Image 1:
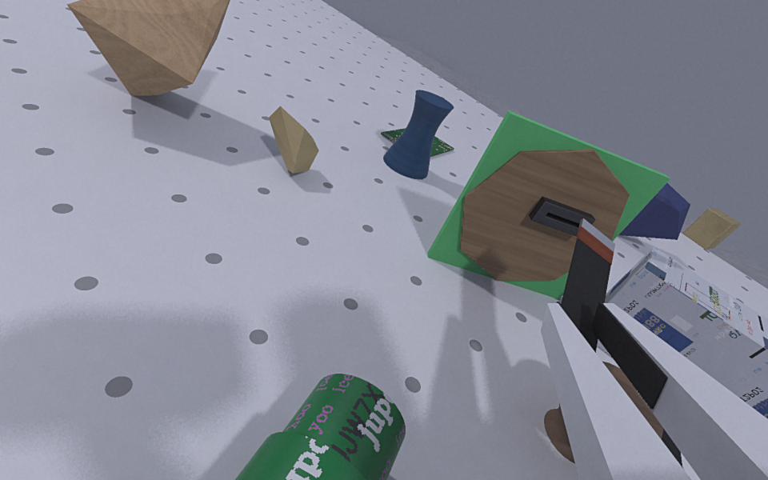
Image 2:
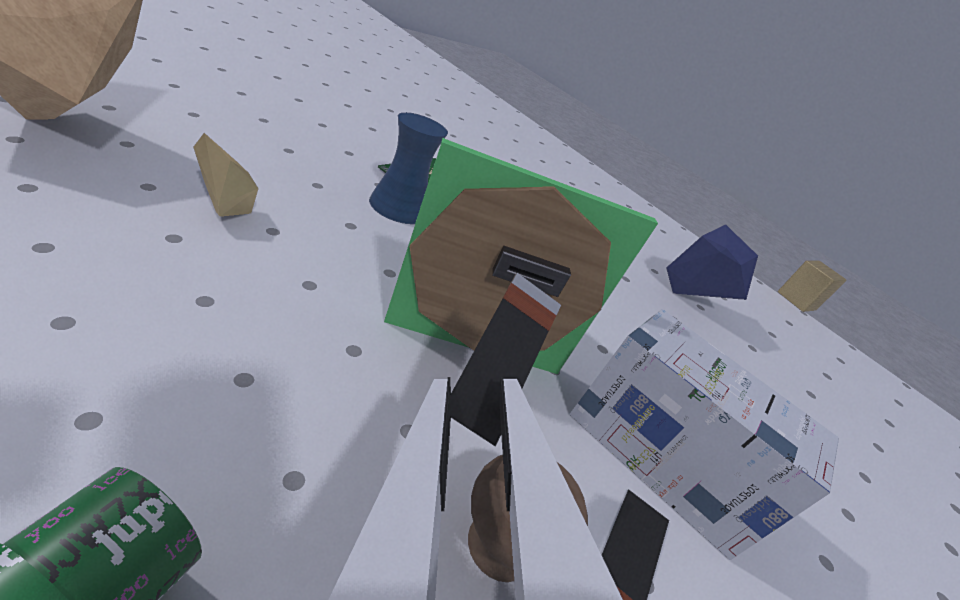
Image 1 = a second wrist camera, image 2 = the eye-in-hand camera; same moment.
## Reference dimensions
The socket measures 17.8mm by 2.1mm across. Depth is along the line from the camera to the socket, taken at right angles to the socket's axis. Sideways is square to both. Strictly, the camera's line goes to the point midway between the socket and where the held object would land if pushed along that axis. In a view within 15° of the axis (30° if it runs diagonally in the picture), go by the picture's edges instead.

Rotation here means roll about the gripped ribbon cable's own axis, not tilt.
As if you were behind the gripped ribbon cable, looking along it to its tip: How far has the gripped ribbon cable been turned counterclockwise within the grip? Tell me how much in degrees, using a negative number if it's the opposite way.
-27
